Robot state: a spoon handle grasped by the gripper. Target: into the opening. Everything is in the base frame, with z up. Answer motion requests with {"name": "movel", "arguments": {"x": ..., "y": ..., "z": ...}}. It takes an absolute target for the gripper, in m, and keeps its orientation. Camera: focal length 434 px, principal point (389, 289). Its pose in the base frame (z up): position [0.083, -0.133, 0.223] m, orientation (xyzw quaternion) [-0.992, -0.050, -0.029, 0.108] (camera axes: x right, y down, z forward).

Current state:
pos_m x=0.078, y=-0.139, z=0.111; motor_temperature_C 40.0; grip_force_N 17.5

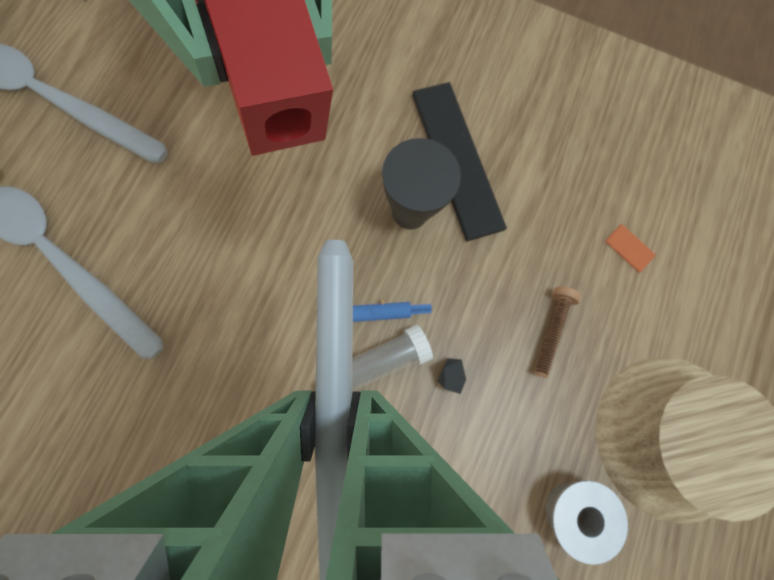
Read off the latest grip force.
17.5 N

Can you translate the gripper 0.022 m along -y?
{"name": "movel", "arguments": {"x": 0.078, "y": -0.161, "z": 0.111}}

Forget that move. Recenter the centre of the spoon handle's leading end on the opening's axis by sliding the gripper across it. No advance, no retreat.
{"name": "movel", "arguments": {"x": 0.076, "y": -0.140, "z": 0.110}}
